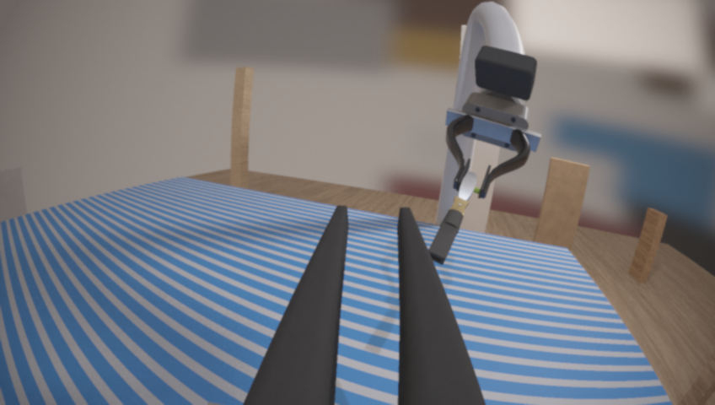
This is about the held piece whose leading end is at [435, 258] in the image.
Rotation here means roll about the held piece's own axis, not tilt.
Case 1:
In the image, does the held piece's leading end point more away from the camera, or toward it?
toward
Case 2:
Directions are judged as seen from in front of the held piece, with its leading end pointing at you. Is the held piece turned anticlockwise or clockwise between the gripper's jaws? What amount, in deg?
clockwise, 6 degrees
